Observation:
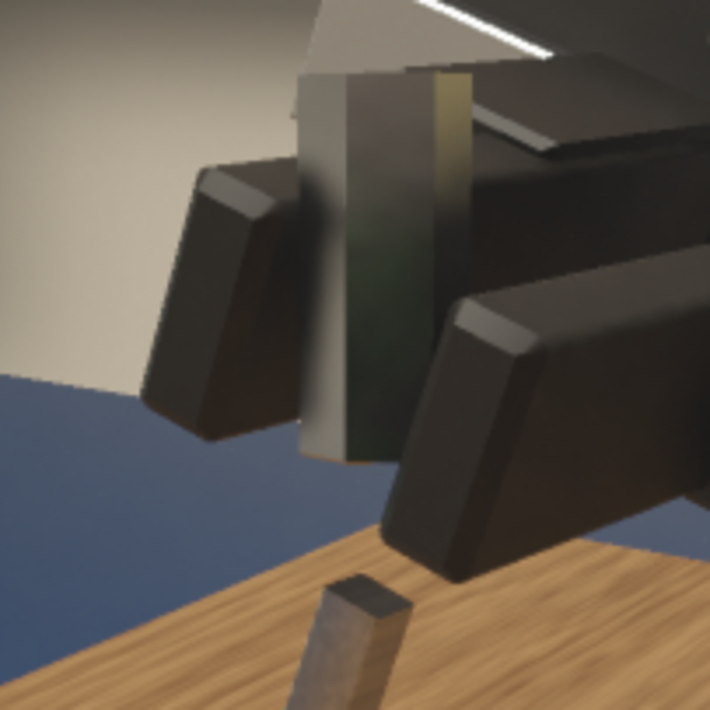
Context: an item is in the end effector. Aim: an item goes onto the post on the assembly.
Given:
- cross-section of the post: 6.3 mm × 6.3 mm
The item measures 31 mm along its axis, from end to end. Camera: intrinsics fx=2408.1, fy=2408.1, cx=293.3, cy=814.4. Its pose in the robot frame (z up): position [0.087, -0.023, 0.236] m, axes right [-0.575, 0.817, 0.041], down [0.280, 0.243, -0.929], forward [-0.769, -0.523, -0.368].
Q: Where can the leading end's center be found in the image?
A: (383, 455)
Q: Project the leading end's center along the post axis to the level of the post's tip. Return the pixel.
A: (332, 609)
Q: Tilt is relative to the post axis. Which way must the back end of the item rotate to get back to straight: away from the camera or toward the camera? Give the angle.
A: Toward the camera, 14°
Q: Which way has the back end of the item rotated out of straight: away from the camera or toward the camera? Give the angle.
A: Away from the camera, 14°
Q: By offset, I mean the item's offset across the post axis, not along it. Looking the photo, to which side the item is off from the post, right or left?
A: Left
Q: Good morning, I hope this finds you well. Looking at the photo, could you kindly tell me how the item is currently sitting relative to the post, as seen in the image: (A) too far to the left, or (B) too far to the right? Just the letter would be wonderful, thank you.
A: A
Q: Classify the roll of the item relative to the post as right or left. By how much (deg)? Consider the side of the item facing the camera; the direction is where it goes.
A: 6 degrees right
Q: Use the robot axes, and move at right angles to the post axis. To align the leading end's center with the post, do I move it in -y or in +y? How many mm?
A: 0.0 mm
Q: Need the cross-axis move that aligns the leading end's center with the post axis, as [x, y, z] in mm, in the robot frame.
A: [-5.9, 0.0, 0.0]
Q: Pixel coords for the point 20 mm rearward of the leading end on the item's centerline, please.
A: (384, 210)
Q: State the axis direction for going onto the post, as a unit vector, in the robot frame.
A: [0.00, -0.29, -0.96]
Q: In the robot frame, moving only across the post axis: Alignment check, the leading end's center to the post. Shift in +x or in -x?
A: -x
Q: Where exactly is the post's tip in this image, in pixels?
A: (369, 595)
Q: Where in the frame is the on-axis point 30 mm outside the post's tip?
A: (473, 283)
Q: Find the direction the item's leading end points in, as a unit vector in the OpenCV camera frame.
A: [0.00, 0.96, 0.27]
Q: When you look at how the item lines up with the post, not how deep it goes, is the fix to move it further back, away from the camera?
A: Yes
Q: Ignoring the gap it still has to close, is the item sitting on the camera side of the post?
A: Yes
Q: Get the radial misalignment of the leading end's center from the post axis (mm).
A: 5.9
